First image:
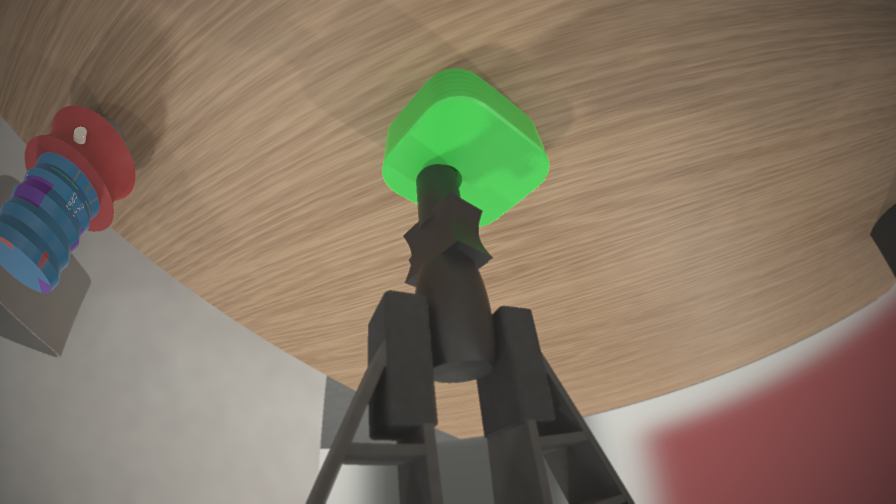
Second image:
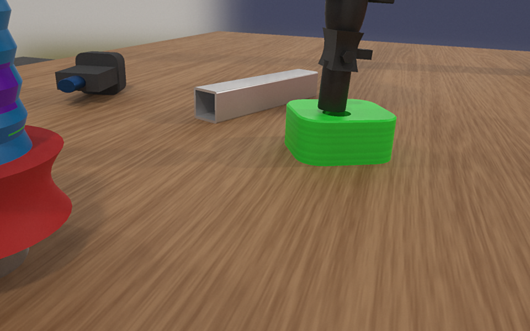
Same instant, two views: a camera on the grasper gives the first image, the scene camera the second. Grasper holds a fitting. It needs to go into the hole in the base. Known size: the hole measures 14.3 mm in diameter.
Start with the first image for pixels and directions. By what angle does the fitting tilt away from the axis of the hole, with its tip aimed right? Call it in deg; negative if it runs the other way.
-3.2
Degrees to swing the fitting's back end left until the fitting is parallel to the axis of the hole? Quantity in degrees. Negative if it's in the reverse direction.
+3.2
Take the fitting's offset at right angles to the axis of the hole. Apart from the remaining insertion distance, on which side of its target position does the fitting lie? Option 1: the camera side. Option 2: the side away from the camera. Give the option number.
1
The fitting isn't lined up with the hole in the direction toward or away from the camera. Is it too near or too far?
Too near
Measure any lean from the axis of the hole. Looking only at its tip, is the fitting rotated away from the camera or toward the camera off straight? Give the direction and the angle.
Toward the camera, 1.5°
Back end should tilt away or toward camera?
toward
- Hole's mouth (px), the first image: x=441, y=180
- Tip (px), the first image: x=436, y=179
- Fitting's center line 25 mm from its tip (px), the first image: x=443, y=235
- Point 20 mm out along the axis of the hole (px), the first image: x=443, y=222
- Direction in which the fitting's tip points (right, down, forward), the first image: [-0.10, -0.79, 0.61]
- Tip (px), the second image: x=331, y=109
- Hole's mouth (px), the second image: x=336, y=112
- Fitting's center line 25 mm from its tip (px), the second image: x=338, y=57
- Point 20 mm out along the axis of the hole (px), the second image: x=340, y=72
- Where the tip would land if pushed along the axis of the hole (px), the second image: x=331, y=112
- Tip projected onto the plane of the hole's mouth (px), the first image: x=436, y=175
